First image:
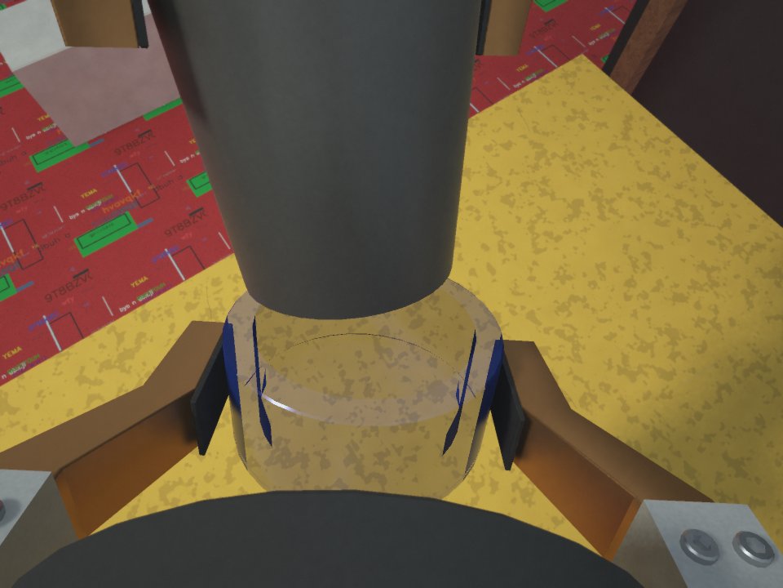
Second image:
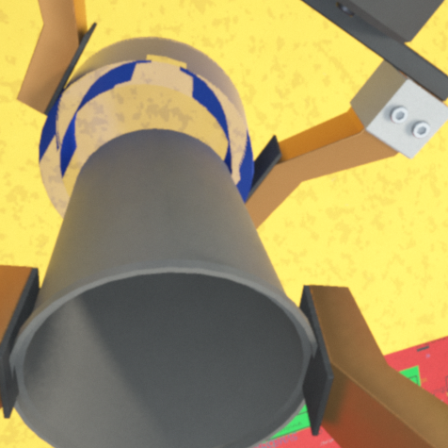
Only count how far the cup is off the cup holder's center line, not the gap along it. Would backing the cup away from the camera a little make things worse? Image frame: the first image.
Yes

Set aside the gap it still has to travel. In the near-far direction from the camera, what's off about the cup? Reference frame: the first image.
It's too far from the camera.

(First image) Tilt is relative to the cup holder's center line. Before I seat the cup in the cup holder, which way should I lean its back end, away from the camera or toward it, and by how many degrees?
Toward the camera, by 2.4 degrees.

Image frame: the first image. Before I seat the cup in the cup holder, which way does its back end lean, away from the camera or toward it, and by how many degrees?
Away from the camera, by 2.4 degrees.

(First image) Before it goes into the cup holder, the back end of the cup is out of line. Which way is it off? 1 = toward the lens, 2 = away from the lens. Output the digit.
2

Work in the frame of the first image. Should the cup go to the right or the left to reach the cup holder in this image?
The right

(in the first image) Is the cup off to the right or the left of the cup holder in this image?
The left

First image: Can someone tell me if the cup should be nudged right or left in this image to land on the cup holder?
It should be nudged right.

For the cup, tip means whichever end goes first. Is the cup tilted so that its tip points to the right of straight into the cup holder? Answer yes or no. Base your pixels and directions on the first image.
yes

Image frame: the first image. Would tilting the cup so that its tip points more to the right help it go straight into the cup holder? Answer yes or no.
no

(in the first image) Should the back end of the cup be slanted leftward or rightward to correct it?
It should be slanted rightward.
